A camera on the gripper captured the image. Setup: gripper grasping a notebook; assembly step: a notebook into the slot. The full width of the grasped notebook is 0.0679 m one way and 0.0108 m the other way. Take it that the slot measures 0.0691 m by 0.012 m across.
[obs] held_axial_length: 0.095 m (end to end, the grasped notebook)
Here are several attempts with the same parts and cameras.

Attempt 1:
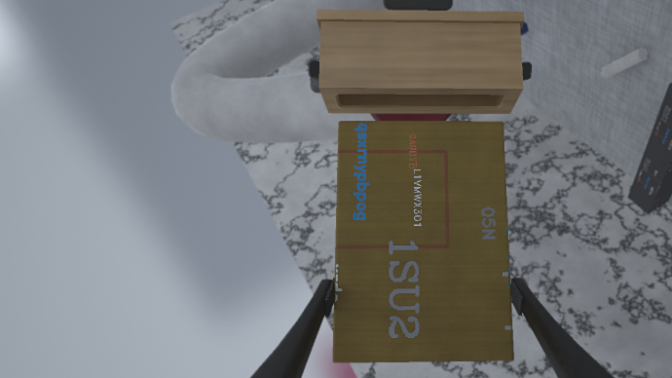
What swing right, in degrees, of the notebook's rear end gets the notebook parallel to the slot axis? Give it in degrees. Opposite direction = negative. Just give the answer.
0
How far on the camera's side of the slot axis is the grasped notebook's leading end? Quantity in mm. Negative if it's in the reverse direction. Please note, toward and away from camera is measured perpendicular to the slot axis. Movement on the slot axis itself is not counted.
0.0
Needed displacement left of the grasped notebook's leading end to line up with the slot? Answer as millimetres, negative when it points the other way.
0.0
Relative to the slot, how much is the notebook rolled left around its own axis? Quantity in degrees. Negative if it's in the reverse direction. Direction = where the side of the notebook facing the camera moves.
0
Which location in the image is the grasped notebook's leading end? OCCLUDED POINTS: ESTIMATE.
(421, 125)
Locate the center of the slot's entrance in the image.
(420, 101)
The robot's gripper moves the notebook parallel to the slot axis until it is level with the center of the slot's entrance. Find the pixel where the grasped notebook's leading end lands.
(420, 101)

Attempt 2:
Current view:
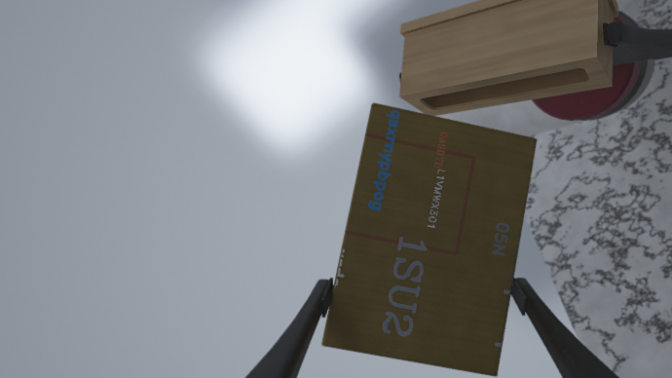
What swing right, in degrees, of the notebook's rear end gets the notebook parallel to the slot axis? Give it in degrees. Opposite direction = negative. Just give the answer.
+7
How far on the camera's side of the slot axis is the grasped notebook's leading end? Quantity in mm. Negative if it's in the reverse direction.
-2.5
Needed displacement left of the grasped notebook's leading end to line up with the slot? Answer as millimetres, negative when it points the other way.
-17.4
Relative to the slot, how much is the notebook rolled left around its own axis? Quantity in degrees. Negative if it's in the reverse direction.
-39
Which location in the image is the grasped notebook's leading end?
(453, 124)
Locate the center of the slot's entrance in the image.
(498, 91)
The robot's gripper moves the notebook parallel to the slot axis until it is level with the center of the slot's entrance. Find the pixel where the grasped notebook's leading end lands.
(456, 92)

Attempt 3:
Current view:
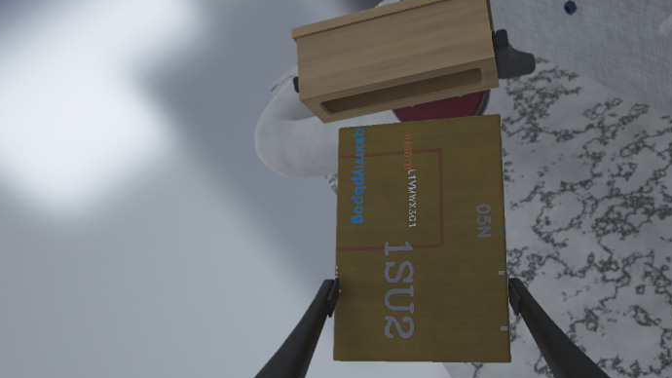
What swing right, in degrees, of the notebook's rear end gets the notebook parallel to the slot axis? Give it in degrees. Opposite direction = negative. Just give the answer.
+5
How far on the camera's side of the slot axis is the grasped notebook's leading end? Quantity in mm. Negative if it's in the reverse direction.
-1.3
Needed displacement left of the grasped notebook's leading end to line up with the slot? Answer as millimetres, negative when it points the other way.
+6.1
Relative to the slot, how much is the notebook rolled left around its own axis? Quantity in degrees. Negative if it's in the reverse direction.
-2
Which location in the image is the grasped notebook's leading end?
(418, 125)
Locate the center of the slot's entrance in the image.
(400, 93)
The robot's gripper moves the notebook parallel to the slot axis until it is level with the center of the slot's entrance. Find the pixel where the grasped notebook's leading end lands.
(415, 93)

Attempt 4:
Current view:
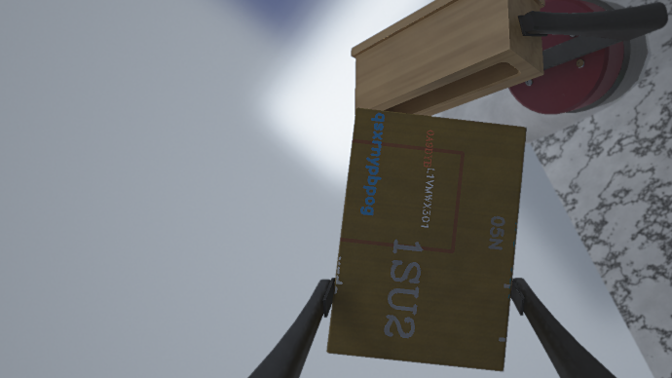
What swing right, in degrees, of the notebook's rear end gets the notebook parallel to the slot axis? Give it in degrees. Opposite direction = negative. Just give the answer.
+7
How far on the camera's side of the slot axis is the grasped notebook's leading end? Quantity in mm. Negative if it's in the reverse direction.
+4.7
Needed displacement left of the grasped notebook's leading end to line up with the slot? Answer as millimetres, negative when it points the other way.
-0.1
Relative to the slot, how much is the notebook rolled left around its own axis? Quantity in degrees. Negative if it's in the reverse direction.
-43
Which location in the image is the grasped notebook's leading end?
(440, 120)
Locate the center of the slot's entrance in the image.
(440, 96)
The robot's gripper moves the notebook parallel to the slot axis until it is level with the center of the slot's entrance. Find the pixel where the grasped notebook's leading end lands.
(440, 91)

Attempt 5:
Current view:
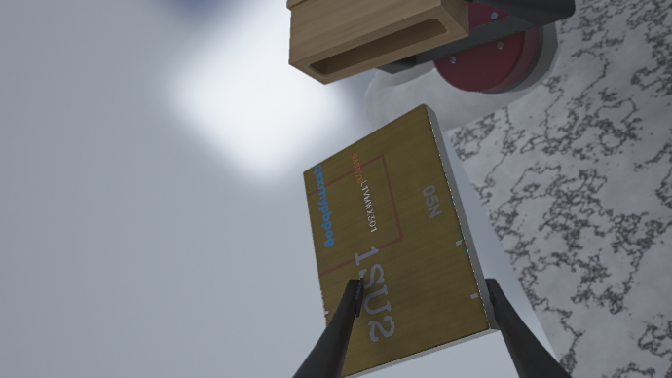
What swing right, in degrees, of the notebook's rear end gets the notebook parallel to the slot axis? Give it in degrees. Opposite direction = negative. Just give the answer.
-11
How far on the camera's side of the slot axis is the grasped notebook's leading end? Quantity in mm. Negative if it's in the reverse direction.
-9.7
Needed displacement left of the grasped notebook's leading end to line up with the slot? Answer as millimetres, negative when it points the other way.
-3.1
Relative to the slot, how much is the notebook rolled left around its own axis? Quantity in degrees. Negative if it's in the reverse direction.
-3
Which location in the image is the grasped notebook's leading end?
(365, 144)
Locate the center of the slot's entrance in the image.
(374, 50)
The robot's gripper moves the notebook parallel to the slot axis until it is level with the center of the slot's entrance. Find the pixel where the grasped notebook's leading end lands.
(367, 61)

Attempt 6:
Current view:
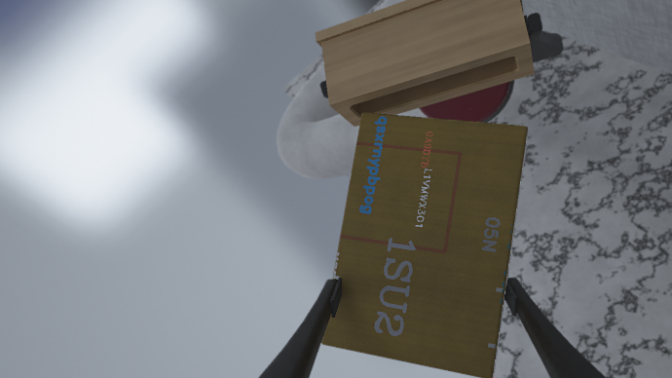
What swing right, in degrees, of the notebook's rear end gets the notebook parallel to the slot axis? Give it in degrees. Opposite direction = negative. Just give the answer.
+19
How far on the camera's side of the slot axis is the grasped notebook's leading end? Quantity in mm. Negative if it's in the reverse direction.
-2.0
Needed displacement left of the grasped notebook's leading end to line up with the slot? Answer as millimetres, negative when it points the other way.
+1.9
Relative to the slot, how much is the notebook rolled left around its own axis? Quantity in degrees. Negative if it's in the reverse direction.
-5
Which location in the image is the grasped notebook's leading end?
(443, 122)
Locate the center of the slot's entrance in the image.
(432, 89)
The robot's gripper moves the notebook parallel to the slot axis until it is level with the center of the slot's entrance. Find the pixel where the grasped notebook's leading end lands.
(437, 90)

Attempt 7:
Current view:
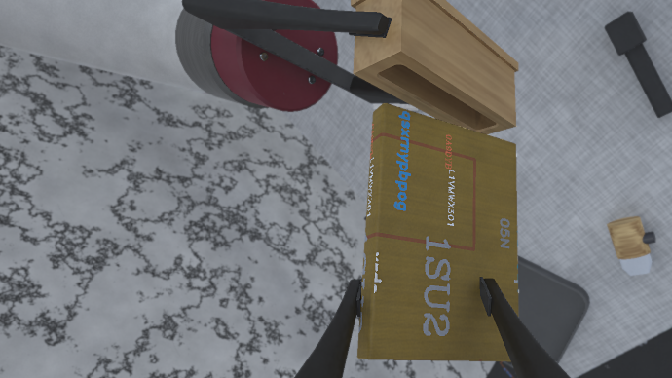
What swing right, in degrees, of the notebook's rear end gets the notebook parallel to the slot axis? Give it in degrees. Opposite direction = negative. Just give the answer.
+1
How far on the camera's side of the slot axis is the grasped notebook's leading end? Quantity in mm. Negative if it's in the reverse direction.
-3.0
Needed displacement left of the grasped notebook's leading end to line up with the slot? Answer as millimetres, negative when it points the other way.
+2.1
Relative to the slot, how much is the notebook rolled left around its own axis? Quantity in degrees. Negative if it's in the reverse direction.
+19
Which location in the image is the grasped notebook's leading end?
(449, 129)
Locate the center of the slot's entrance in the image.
(444, 103)
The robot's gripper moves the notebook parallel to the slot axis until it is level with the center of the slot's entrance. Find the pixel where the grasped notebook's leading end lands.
(449, 106)

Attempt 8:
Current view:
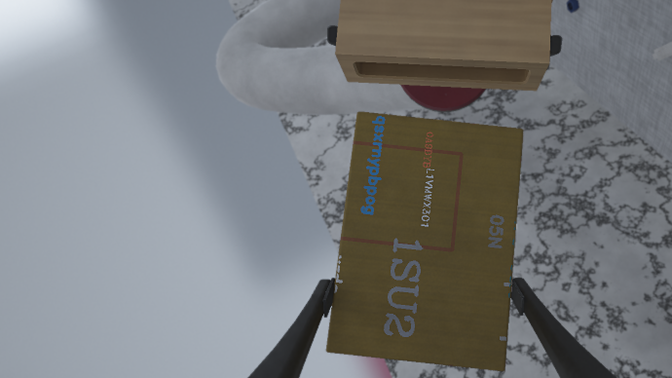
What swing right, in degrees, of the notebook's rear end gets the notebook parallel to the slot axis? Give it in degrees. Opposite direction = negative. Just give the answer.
+2
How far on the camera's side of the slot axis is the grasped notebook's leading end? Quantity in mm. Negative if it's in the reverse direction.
-6.6
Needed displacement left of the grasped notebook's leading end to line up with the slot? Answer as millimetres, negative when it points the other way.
+0.9
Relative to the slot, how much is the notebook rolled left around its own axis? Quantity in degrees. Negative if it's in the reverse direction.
-3
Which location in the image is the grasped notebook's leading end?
(439, 124)
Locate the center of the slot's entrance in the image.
(441, 73)
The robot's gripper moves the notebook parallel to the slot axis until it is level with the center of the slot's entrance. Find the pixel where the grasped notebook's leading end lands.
(442, 80)
